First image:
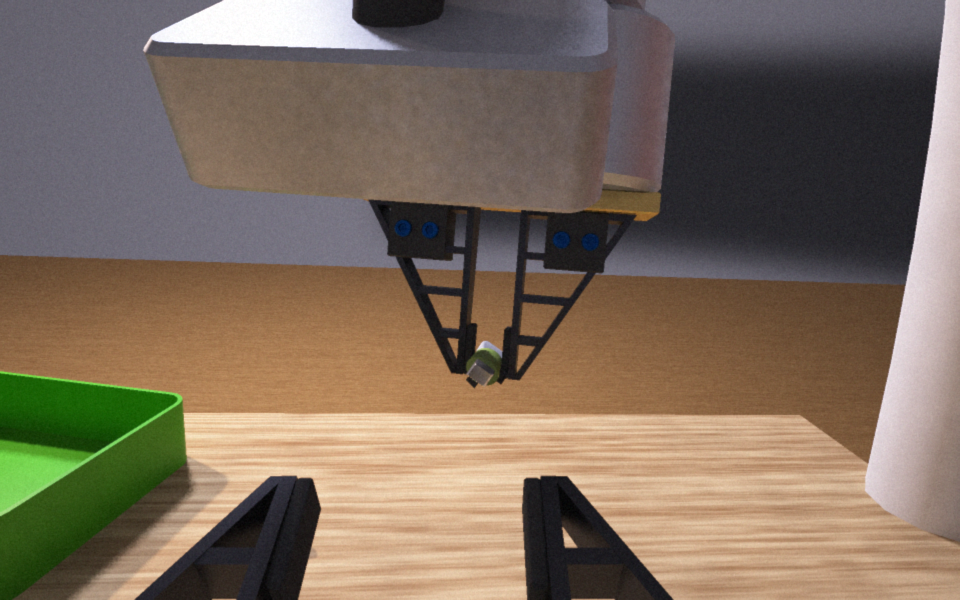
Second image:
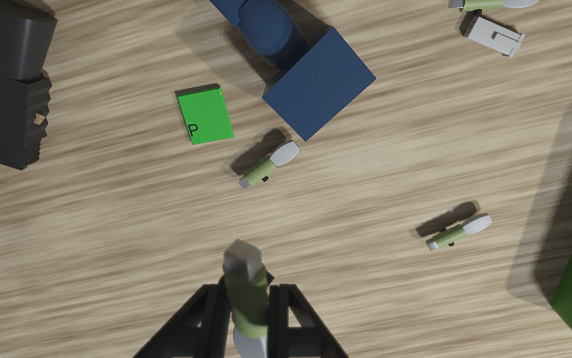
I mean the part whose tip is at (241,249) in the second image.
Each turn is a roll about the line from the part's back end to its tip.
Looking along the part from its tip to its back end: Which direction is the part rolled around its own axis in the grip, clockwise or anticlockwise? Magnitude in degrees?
30 degrees clockwise

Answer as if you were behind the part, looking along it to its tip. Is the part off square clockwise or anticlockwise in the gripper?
Anticlockwise
